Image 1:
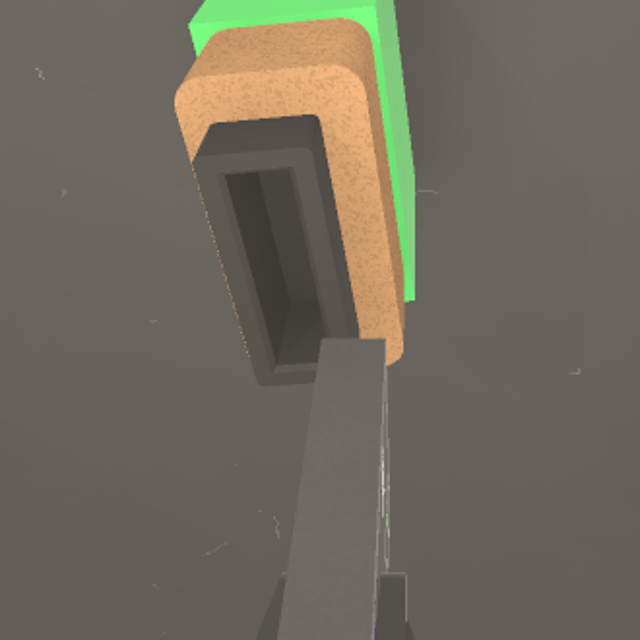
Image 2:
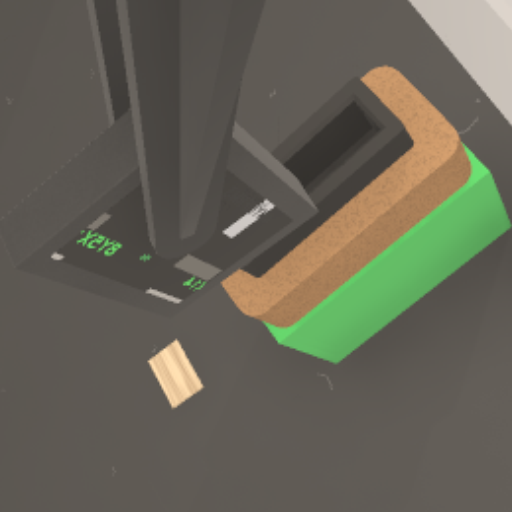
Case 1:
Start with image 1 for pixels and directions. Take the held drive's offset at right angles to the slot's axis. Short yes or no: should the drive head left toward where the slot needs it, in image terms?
Yes
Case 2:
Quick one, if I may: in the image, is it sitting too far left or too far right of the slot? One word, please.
right
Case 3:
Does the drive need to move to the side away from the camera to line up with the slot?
No
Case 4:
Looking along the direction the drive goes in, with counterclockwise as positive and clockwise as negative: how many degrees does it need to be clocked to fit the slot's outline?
6°
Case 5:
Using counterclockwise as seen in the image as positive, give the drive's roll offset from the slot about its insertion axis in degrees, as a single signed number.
-6
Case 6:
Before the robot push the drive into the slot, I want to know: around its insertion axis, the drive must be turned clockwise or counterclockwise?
Counterclockwise
